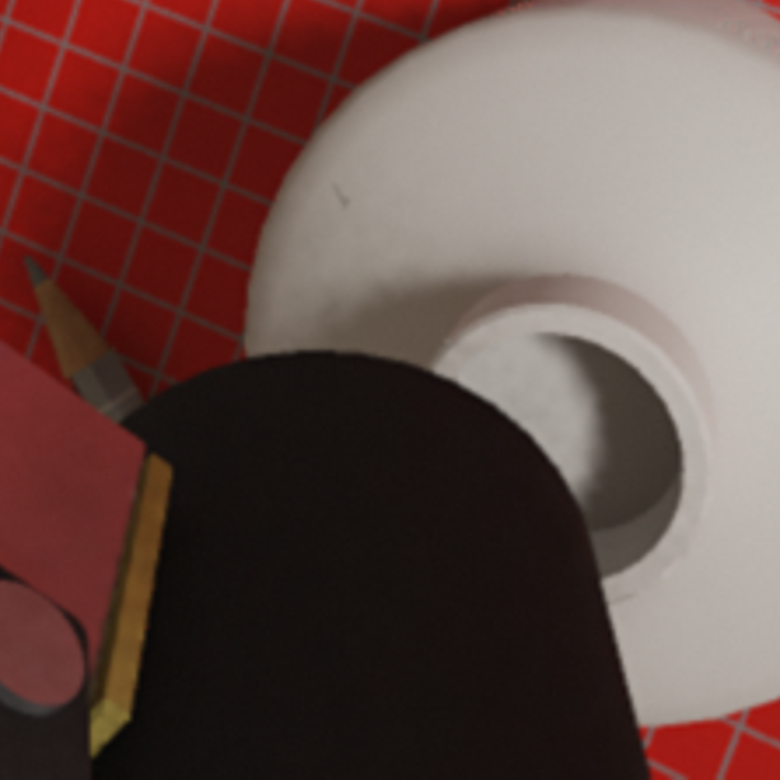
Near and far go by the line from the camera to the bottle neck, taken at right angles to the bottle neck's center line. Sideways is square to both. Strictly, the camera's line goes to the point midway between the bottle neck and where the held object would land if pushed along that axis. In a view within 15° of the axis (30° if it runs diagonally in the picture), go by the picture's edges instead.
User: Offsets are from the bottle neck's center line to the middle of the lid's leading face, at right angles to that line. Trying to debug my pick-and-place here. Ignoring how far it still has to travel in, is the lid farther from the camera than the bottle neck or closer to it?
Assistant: Closer

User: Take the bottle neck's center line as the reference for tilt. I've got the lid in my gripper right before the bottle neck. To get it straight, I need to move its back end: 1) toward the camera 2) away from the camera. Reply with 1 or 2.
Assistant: 1

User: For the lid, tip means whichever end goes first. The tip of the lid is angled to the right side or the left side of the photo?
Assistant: It is angled to the left side.

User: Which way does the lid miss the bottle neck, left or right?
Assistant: left

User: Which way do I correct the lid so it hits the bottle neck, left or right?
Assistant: right

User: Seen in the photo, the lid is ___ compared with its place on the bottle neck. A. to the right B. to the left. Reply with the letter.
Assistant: B
